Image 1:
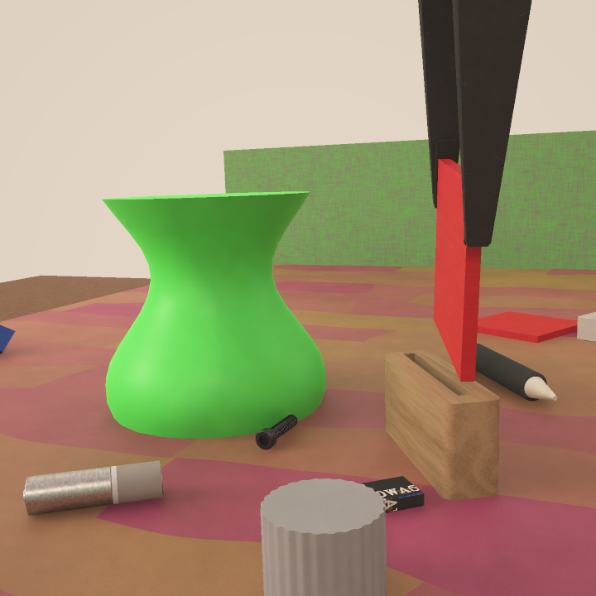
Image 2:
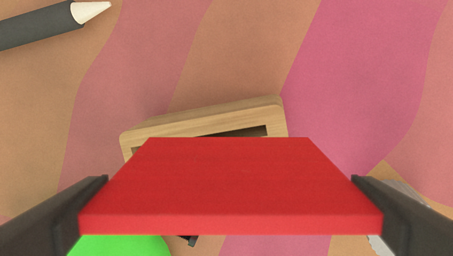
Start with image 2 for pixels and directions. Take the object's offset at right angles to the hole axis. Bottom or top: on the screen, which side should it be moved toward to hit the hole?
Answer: bottom

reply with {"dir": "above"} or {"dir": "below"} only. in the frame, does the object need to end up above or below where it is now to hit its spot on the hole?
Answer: {"dir": "below"}

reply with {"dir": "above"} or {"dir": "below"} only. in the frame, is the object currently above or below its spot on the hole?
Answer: {"dir": "above"}

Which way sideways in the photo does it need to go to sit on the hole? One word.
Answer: left

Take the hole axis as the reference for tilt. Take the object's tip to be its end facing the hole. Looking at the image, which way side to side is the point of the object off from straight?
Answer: Left

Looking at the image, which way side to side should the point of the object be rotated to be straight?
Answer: Right

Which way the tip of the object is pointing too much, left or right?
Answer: It points too much to the left.

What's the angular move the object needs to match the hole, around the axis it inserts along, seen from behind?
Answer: 11.8 degrees counterclockwise

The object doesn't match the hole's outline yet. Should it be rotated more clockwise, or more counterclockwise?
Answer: It should be rotated more counterclockwise.

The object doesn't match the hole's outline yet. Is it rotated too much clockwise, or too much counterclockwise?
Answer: It's rotated too much clockwise.
